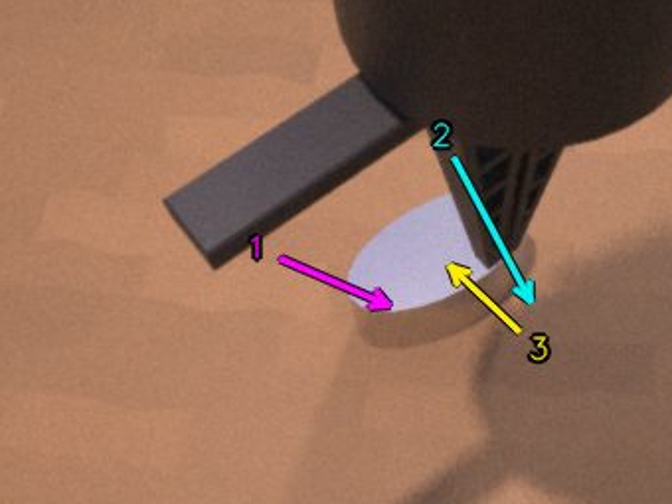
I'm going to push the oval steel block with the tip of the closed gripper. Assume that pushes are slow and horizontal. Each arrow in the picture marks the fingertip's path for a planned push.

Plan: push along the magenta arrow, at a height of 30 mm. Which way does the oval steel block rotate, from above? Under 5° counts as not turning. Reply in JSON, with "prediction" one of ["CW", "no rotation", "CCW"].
{"prediction": "CCW"}
